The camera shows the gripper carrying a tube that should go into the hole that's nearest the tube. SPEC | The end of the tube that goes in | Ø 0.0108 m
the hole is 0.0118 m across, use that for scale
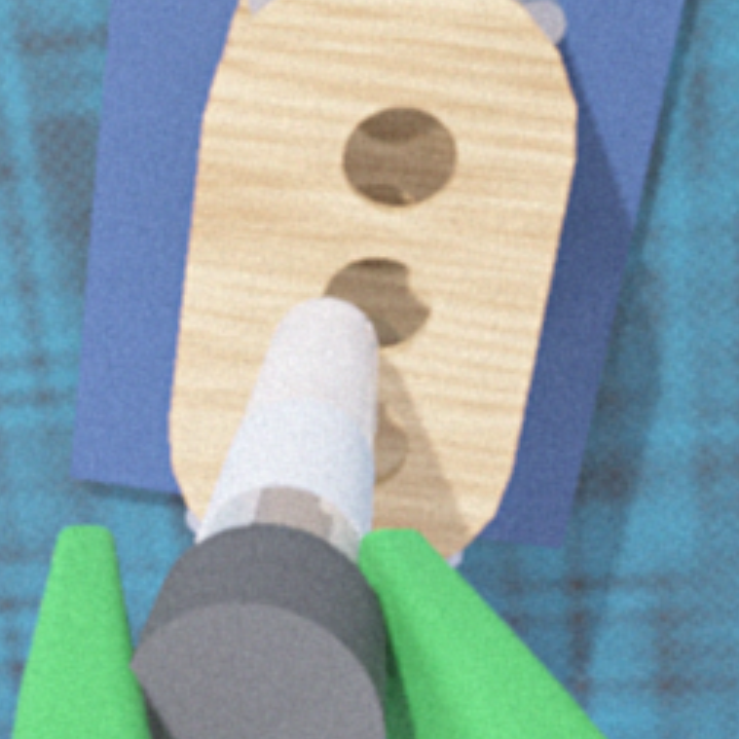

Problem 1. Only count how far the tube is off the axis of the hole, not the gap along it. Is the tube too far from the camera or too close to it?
Too far from the camera, by 1 mm.

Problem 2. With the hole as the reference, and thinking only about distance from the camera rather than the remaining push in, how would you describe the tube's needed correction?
Closer to the camera

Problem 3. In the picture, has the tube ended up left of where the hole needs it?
Yes

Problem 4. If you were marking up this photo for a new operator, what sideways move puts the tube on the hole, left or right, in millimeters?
Right, 5 mm

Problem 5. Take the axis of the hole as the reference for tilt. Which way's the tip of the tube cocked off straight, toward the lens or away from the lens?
Away

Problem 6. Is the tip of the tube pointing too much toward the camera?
No

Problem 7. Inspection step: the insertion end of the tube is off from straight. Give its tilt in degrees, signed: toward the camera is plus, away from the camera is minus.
-13°
